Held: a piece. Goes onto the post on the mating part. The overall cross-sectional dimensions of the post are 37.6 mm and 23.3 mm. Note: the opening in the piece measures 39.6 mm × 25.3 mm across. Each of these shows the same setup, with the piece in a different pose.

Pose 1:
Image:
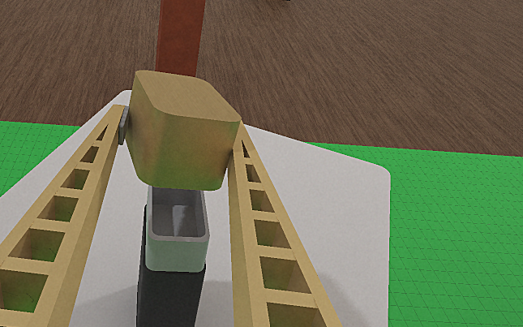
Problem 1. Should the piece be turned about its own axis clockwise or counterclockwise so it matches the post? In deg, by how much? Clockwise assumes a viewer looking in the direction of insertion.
Clockwise, 10 degrees

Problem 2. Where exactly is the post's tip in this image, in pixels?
(177, 204)

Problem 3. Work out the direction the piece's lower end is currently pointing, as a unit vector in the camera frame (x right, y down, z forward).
[-0.21, 0.92, 0.33]

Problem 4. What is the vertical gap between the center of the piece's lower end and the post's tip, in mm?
27 mm

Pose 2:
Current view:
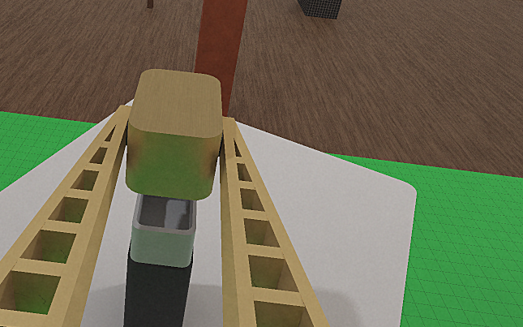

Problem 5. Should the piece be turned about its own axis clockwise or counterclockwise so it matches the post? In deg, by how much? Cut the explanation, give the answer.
0 degrees

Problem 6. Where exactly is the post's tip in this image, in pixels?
(167, 196)

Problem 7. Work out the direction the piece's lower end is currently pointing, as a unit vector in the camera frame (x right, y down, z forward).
[-0.09, 0.86, 0.50]

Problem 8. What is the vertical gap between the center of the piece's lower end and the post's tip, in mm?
19 mm

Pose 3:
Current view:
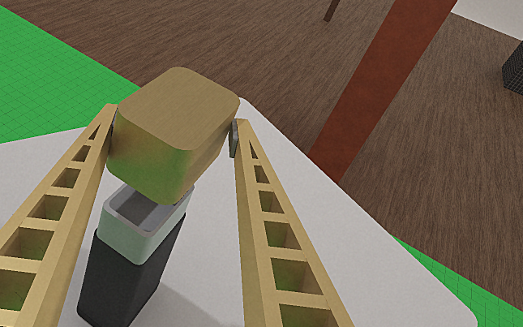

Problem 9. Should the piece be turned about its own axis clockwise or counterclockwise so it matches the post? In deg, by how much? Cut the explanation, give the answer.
0 degrees

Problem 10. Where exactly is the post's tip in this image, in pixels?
(151, 195)

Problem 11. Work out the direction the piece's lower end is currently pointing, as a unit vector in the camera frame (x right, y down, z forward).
[-0.23, 0.79, 0.57]

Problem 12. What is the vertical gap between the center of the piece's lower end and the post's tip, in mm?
22 mm

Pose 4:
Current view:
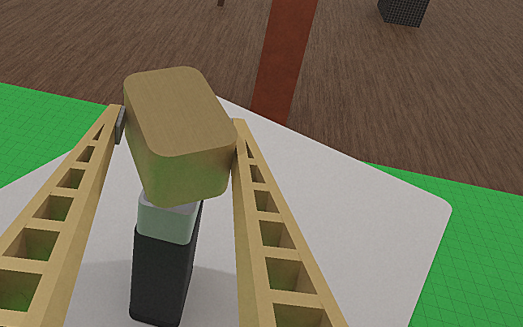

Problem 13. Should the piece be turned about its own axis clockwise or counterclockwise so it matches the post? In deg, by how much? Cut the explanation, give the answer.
Clockwise, 32 degrees

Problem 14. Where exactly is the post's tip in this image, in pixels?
(175, 180)

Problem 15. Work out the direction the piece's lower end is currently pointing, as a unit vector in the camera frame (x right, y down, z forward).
[-0.05, 0.77, 0.64]

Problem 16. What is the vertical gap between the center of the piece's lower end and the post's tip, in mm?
23 mm
